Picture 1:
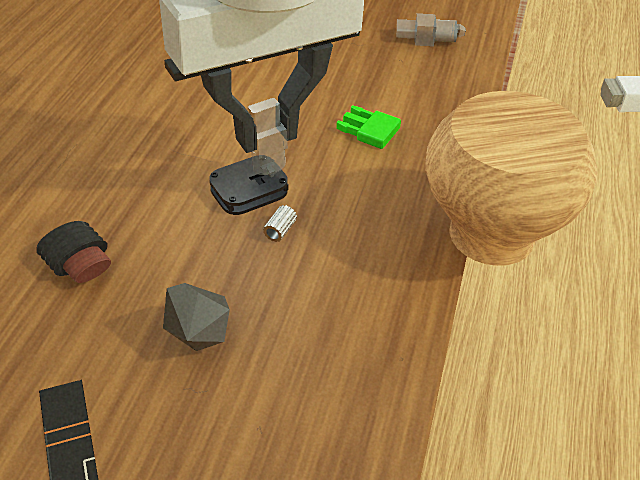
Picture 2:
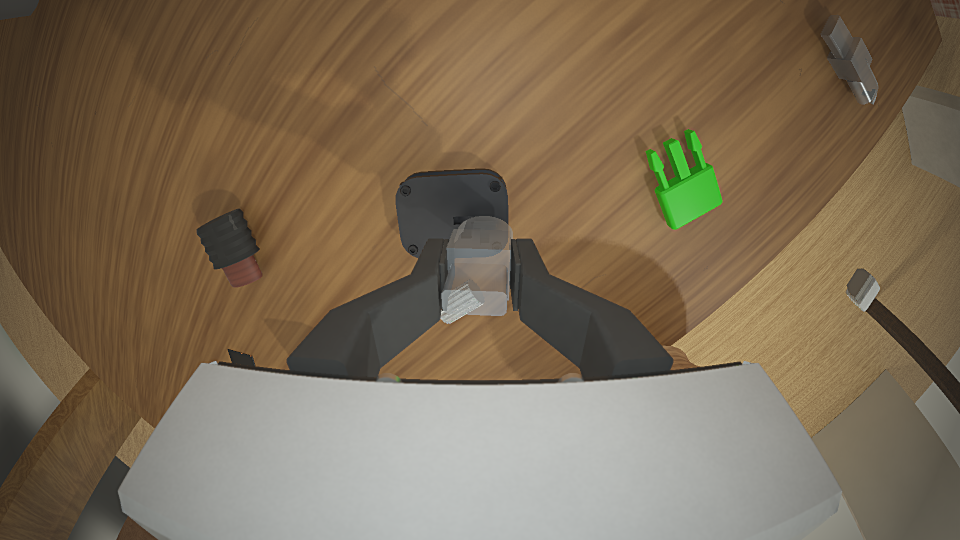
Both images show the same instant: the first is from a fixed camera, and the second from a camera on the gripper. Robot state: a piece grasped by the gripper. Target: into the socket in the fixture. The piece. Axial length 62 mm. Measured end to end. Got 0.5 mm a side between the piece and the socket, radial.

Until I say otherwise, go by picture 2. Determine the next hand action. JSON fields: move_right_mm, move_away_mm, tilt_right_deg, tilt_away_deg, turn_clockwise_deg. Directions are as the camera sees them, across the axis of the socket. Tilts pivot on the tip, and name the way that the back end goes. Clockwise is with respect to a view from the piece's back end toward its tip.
{"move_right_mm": -9.2, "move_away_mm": 1.2, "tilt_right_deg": 3, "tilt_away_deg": 0, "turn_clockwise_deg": -3}
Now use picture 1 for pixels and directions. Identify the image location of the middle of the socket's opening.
x=258, y=179
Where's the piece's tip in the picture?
x=270, y=174
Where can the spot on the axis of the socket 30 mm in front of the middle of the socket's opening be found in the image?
x=257, y=146
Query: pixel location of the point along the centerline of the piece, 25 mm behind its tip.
x=267, y=148
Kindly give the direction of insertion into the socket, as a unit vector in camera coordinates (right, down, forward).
[-0.03, 0.70, 0.72]
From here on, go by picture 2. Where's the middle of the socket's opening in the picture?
x=465, y=227
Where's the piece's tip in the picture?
x=486, y=226
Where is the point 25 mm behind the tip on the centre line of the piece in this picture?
x=482, y=250
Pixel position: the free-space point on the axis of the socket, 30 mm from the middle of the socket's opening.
x=461, y=257
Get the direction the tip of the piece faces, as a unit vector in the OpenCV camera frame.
[0.07, -0.48, 0.88]
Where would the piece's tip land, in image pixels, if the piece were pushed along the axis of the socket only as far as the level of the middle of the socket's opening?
x=486, y=226
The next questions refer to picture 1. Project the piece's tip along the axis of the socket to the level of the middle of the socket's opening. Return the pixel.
x=270, y=175
